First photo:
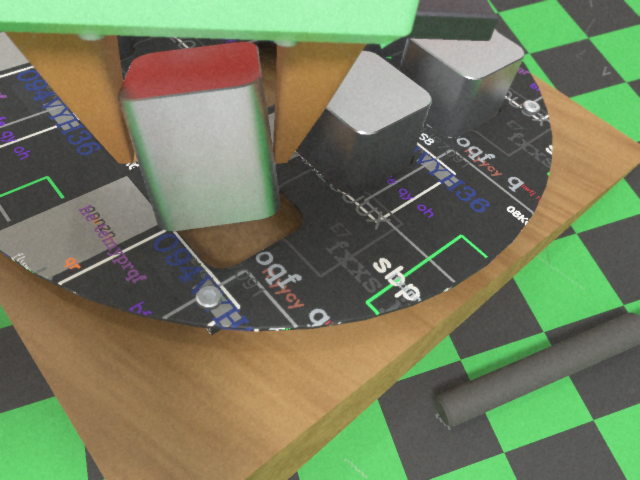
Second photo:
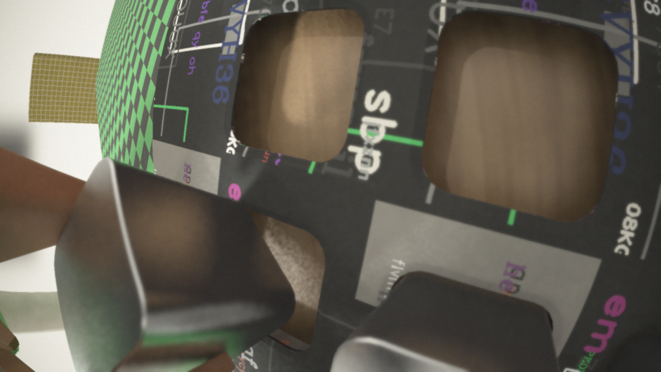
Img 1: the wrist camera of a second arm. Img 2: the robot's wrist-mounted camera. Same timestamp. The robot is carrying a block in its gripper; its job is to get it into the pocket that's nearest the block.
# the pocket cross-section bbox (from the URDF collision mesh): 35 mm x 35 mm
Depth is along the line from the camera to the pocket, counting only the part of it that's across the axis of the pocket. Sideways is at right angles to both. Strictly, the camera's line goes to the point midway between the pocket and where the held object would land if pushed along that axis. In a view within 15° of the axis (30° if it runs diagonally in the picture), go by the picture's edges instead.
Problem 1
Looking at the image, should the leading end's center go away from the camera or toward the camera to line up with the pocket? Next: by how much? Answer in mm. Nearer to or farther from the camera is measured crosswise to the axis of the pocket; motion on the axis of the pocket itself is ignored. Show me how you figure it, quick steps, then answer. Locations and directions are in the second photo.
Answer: The second photo: leading end at (223, 285), pocket at (259, 280)
The first photo: leading end at (220, 193), pocket at (231, 208)
Let g be the gap along the axis, d the offset away from the second photo's camera, and s the offset downward in the second photo
s ≈ -2.5 mm
In the second photo it looks 8.8 mm out along the axis: 0.74 g + 0.67 d + 0.01 s = 8.8
In the first photo it looks 4.2 mm out along the axis: 0.66 g - 0.73 d - 0.19 s = 4.2
Solving: g = 9.1 mm, d = 3.1 mm
=> Toward, 3.1 mm

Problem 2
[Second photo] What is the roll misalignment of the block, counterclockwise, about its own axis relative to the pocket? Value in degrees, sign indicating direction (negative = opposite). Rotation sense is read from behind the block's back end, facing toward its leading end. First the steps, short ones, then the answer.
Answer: Across its leading end, its midline runs from (200, 233) to (254, 343)
Matched to the pocket, that would run from (185, 260) to (274, 314)
So it's rolled about 34° clockwise
=> -34

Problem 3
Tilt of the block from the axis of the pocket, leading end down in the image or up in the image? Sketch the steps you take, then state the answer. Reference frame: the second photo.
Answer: Leading end at (223, 285)
30 mm back along its center line: (115, 281)
If it were straight, that would be at (114, 326)
The difference has a component of 39.3 px up in the image
At about 5.41 px/mm, that's 39.3 / 5.41 = 7.3 mm
Its back end leans asin(7.3 / 30) = 14° that way, so its leading end points down in the image
=> Down

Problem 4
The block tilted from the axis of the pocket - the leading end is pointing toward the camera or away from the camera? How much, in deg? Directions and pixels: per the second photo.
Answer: Away, 13°

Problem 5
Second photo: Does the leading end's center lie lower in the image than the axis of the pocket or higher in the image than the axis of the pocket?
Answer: Higher

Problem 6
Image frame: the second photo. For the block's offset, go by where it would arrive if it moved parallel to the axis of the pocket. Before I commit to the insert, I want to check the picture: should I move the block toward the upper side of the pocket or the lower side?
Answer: Move it toward the lower side in the picture.
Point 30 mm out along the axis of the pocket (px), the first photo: (232, 132)
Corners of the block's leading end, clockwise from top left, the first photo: (168, 173), (273, 159), (280, 216), (157, 234)
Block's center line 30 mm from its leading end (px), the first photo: (198, 93)
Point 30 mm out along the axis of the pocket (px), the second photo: (161, 322)
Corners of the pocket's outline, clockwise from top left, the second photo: (219, 198), (327, 240), (306, 361), (215, 305)
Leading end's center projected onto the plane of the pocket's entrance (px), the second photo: (248, 274)
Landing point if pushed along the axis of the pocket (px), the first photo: (220, 214)

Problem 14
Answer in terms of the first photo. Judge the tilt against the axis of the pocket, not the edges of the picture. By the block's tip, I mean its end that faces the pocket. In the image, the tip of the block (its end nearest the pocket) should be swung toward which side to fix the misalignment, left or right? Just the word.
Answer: left

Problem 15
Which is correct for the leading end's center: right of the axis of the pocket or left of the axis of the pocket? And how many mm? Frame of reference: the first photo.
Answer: Left, 3.3 mm

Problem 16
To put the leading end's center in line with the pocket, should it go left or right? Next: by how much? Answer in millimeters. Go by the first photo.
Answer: Right, 3.3 mm
